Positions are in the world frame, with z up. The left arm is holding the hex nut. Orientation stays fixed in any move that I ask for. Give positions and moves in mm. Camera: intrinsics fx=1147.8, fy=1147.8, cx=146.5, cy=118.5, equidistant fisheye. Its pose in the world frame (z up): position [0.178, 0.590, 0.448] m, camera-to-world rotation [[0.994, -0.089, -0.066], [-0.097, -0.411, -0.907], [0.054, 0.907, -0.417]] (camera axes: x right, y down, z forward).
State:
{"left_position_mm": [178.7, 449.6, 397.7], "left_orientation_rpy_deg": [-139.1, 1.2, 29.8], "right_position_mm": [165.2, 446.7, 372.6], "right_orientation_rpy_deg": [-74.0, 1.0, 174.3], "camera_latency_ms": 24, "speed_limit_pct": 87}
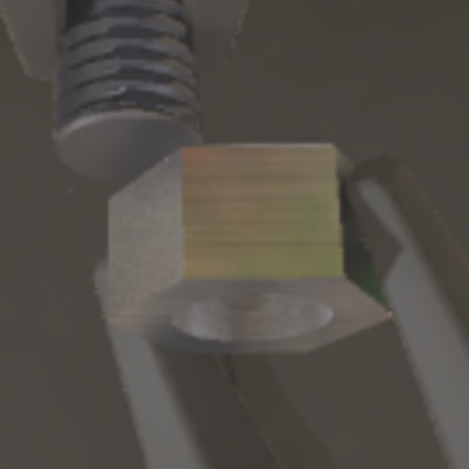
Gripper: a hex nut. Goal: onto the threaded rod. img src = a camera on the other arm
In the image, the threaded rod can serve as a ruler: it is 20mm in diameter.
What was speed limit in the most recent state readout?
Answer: 87%
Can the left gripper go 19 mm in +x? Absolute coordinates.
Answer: [197.7, 449.6, 397.7]
